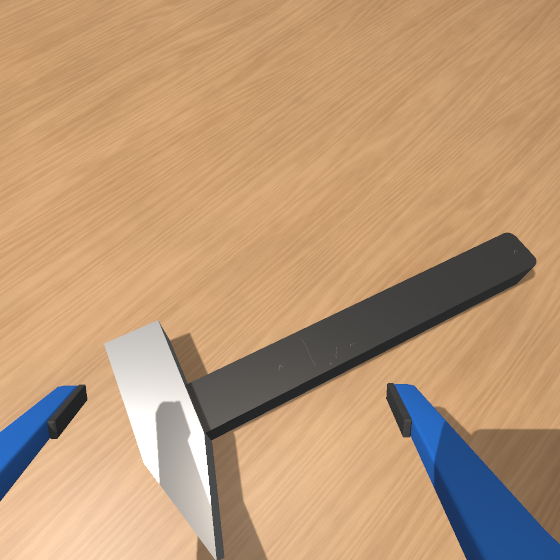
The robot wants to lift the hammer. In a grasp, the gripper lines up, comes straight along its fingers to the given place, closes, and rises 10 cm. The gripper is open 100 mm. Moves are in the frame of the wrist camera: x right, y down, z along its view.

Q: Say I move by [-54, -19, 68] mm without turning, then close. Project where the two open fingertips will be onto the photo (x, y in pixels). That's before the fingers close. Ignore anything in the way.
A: [37, 317] and [242, 316]

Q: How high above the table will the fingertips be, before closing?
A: 26 mm

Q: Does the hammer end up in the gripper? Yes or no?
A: No

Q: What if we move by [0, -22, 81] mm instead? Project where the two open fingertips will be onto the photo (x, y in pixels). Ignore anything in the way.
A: [154, 309] and [349, 309]

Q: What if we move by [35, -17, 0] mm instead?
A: [190, 341] and [489, 340]

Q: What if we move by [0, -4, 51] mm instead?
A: [136, 353] and [359, 352]

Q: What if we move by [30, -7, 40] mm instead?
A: [198, 350] and [433, 349]

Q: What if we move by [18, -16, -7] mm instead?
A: [134, 347] and [449, 346]

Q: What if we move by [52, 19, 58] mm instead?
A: [252, 401] and [467, 401]

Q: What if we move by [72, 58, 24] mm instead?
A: [300, 525] and [557, 523]

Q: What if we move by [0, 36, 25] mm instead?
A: [115, 468] and [370, 467]
